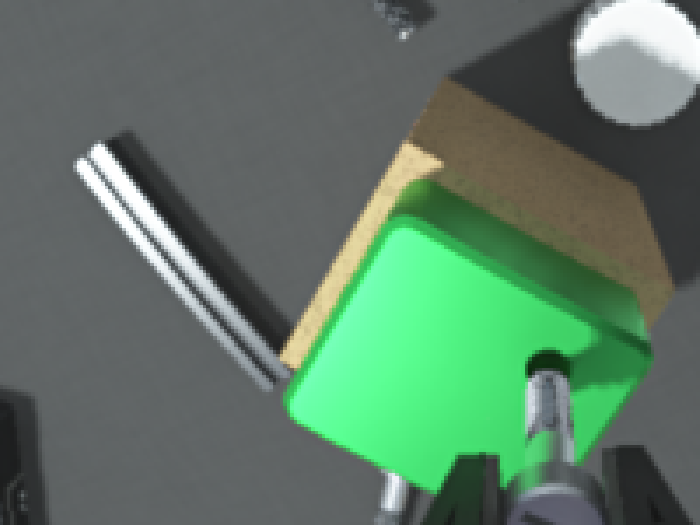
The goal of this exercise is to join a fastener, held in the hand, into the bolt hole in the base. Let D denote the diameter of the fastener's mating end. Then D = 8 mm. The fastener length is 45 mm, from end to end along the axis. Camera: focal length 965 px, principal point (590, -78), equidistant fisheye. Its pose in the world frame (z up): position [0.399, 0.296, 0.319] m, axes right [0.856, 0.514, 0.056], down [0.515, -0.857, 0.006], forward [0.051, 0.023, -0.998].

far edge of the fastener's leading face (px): (549, 405)
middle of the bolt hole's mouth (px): (548, 369)
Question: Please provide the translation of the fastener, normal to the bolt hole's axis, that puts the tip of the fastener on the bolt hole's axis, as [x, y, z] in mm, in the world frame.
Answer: [-1.5, 2.7, 0.0]
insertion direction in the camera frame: [-0.06, -0.01, 1.00]
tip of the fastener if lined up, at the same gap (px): (549, 373)
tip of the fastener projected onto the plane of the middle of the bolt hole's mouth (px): (548, 383)
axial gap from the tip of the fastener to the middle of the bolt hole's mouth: 1.8 mm
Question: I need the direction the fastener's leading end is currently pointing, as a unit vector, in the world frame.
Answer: [0.00, 0.00, -1.00]
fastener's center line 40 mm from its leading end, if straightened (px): (553, 510)
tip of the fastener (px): (548, 388)
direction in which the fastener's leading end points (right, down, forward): [-0.06, -0.01, 1.00]
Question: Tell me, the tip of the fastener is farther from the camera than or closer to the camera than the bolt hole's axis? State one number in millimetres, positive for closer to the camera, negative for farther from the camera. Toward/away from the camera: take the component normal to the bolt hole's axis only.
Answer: -3.1
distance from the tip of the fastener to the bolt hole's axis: 3.1 mm
